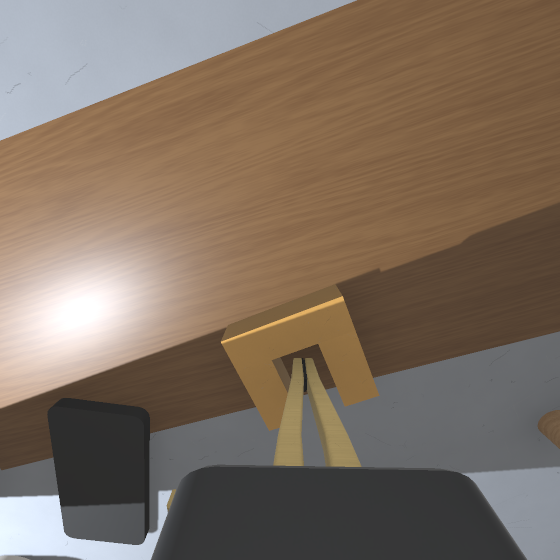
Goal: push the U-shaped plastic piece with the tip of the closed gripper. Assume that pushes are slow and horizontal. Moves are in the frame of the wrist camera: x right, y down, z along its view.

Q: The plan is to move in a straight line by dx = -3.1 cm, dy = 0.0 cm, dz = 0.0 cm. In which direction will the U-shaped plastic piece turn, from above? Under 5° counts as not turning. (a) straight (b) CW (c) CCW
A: b

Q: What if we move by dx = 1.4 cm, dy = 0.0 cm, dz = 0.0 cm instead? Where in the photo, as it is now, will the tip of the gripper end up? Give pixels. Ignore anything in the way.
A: (323, 364)

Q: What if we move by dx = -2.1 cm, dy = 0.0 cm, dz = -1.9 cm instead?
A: (270, 375)

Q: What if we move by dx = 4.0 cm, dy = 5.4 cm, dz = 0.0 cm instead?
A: (363, 444)

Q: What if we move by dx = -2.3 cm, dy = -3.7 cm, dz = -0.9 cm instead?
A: (268, 310)
